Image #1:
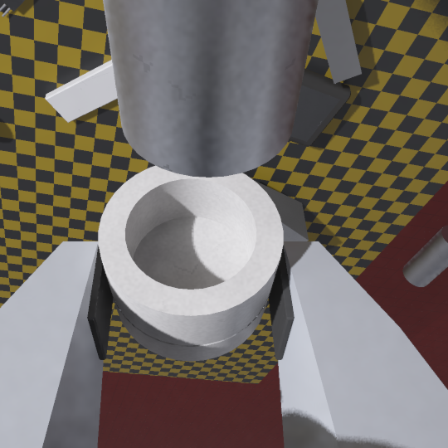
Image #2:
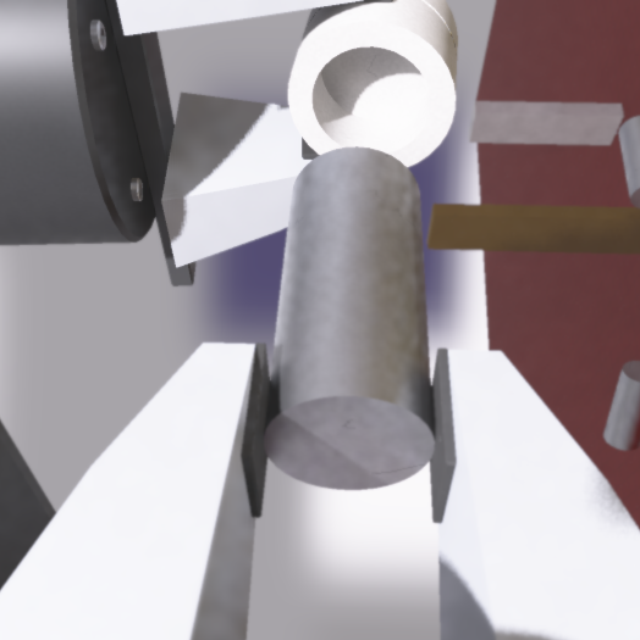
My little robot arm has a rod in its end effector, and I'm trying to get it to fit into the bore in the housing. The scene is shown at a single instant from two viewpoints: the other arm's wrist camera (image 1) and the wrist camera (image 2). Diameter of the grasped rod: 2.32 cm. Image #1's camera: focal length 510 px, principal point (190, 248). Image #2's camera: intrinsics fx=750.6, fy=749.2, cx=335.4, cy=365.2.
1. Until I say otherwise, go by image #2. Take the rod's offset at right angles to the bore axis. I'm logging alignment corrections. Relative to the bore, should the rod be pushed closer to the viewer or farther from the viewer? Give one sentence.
It should be pushed closer to the viewer.

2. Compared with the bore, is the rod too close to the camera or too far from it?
Too far

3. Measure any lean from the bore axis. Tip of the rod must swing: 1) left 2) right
2

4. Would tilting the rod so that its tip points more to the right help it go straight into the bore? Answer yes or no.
yes
